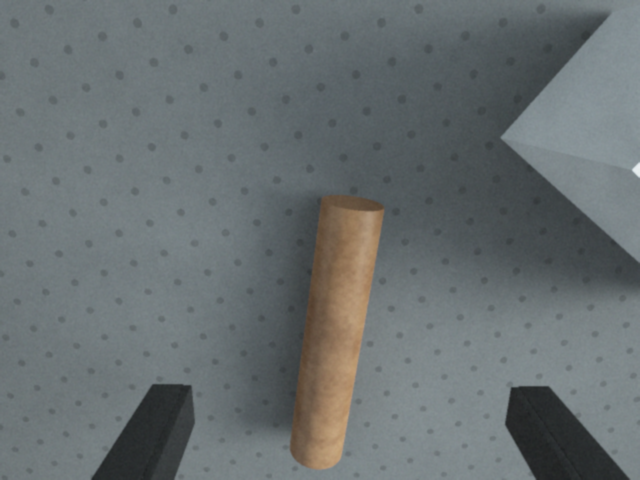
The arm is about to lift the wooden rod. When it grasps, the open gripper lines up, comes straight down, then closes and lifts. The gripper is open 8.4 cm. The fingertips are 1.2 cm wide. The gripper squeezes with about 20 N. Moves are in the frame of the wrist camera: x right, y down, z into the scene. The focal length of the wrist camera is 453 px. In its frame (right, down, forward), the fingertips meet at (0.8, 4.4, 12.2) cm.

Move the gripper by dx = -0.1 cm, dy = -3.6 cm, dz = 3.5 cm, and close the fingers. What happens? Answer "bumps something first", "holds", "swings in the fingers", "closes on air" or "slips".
holds
